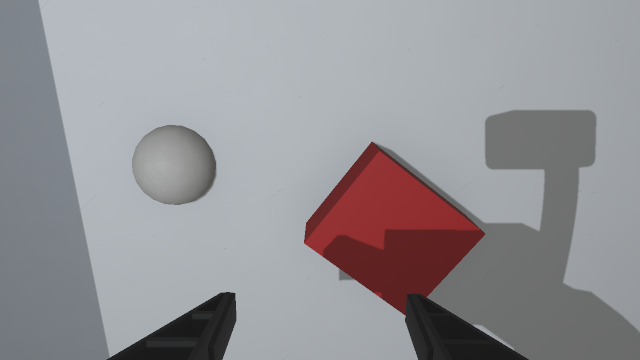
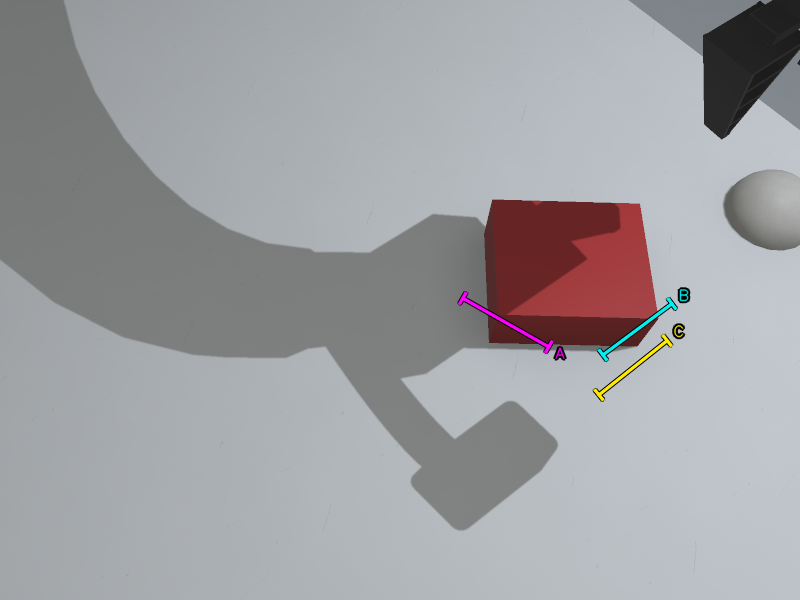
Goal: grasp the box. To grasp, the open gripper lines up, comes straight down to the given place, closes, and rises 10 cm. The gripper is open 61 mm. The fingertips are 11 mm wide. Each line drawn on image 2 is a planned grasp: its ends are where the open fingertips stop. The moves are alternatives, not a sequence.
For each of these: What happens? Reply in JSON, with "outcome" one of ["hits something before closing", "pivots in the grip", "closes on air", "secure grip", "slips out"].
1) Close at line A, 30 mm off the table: {"outcome": "slips out"}
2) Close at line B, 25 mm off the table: {"outcome": "slips out"}
